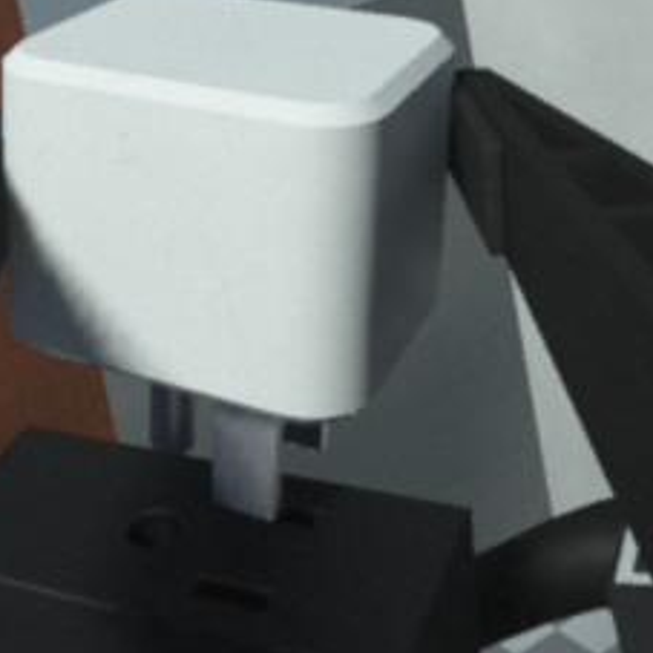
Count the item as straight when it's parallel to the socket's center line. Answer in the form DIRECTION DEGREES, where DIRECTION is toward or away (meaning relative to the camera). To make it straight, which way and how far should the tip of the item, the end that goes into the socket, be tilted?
toward 2
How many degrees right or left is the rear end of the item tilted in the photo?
6° right.
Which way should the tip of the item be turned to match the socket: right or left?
Right
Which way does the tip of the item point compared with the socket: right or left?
Left
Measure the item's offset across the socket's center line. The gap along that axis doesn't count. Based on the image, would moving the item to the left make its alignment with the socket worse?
No
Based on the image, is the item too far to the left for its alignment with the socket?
No
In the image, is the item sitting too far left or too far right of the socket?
Right
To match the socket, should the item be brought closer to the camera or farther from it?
Closer
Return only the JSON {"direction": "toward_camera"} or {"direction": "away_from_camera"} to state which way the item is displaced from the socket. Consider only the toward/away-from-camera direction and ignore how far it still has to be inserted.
{"direction": "away_from_camera"}
